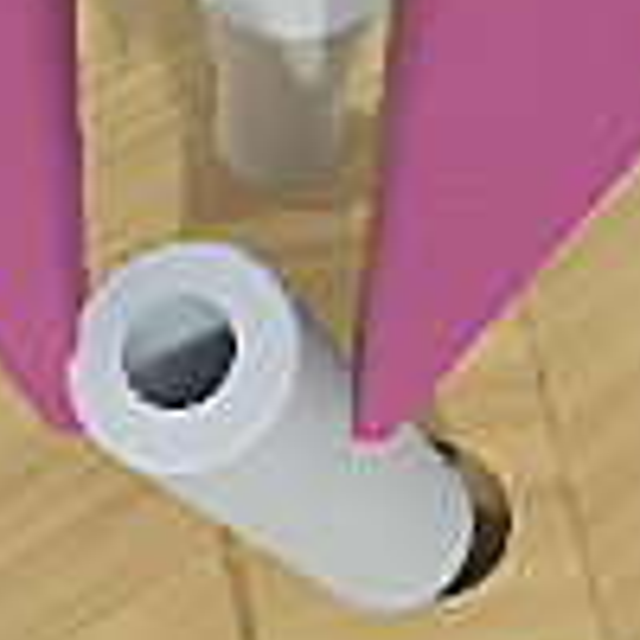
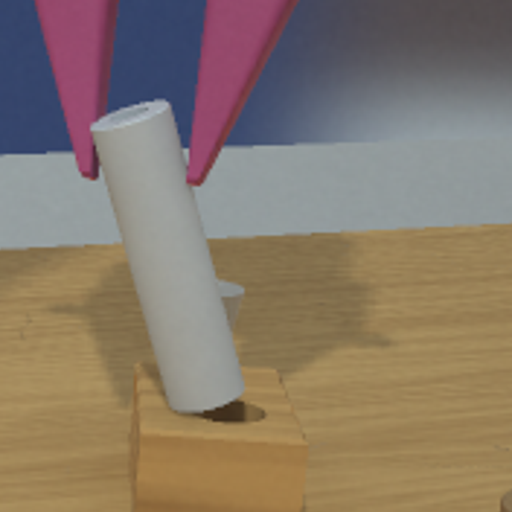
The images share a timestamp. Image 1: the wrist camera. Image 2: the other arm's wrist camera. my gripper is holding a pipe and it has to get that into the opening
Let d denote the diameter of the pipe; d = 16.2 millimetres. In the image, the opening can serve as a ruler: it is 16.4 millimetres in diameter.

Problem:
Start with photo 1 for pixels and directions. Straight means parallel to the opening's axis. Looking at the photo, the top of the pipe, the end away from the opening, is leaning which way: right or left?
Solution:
left
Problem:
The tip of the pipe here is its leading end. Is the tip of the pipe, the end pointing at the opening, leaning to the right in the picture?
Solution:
Yes
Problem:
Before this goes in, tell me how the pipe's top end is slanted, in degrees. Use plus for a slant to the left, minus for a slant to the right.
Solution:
+15°
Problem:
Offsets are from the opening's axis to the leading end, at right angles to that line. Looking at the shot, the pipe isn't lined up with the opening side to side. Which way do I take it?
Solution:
Right
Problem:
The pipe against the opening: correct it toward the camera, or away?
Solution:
away
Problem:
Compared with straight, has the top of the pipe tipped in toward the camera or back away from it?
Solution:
It has tipped 13 degrees in toward the camera.
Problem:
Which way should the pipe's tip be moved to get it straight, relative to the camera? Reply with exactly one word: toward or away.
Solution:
toward
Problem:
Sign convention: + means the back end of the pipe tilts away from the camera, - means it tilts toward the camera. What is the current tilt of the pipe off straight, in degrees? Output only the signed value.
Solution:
-13
